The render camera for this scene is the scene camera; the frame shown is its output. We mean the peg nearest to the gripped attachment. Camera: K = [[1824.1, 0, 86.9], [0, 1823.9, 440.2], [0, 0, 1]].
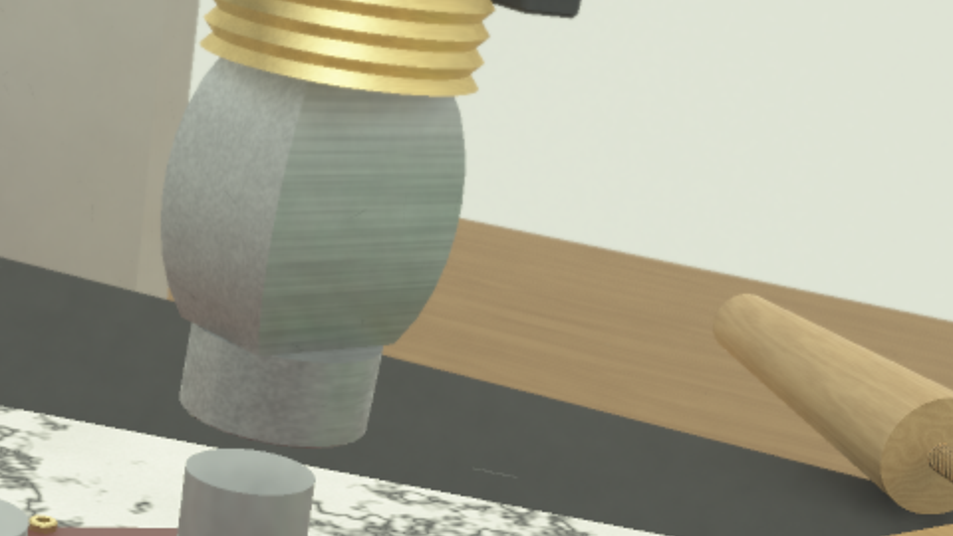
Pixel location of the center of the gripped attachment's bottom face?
[272, 413]
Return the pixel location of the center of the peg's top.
[250, 471]
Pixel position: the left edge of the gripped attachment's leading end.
[179, 396]
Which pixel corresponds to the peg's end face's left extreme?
[185, 462]
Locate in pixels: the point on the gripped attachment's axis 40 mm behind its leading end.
[334, 83]
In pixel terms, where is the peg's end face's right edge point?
[315, 479]
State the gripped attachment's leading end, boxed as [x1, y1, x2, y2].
[179, 380, 365, 448]
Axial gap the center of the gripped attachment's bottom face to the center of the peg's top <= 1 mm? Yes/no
No
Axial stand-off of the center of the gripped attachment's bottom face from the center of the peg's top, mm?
8 mm
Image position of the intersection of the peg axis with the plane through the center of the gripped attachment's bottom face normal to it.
[258, 408]
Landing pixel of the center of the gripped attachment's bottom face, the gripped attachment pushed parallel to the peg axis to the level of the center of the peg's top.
[263, 476]
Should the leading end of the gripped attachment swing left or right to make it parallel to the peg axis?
Right
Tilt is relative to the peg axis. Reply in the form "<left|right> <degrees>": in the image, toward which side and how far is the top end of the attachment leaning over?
right 3.0
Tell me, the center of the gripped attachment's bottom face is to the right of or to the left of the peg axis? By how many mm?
Right, 2 mm
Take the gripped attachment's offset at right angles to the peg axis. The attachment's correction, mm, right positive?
-2 mm
